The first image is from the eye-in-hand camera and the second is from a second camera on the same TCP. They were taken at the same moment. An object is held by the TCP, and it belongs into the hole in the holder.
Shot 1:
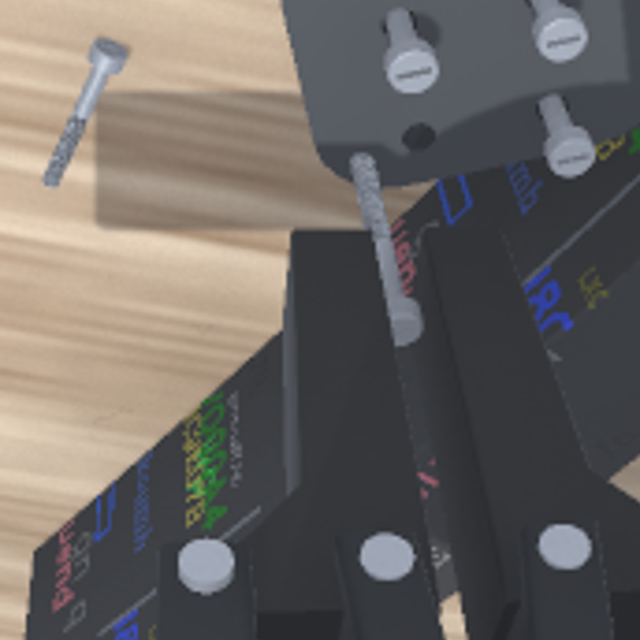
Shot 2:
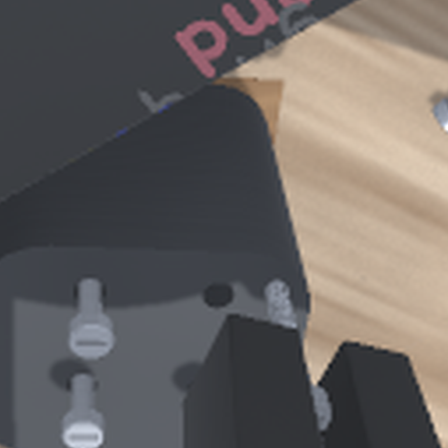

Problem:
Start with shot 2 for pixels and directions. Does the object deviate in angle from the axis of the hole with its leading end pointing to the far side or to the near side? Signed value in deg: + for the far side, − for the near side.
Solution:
+6

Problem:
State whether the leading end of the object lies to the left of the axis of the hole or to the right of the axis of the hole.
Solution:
right

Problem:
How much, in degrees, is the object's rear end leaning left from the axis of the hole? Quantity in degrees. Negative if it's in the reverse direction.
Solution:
-1
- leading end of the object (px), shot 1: (362, 161)
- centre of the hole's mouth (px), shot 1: (419, 137)
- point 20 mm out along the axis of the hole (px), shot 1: (447, 246)
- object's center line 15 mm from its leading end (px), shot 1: (381, 251)
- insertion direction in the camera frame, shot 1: [0.00, -0.58, 0.82]
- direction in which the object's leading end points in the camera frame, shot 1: [-0.04, -0.66, 0.75]
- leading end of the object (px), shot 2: (275, 289)
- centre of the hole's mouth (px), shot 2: (218, 295)
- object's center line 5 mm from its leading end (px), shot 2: (281, 310)
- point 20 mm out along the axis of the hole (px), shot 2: (234, 401)
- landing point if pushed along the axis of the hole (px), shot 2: (275, 288)
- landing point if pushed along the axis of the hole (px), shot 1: (361, 159)
